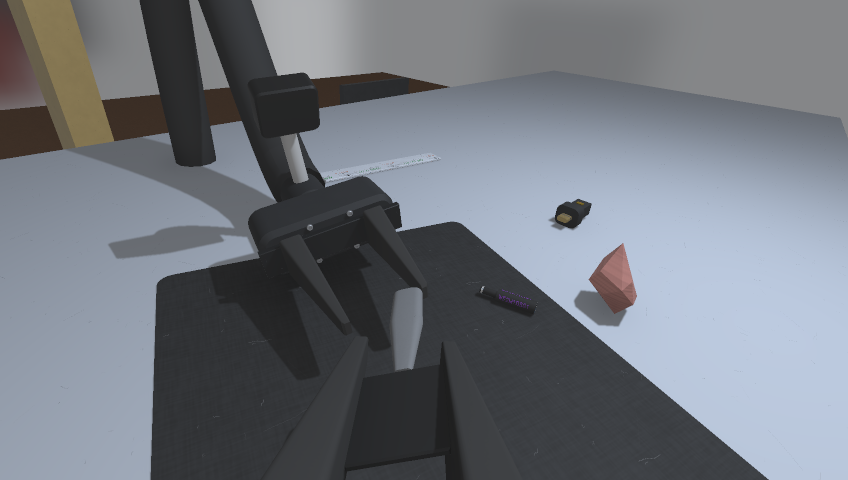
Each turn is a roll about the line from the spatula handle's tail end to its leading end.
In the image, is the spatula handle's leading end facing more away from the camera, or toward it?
away

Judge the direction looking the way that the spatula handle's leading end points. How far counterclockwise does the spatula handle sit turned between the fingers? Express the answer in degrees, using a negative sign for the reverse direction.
15

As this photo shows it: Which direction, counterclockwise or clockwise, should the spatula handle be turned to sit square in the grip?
clockwise
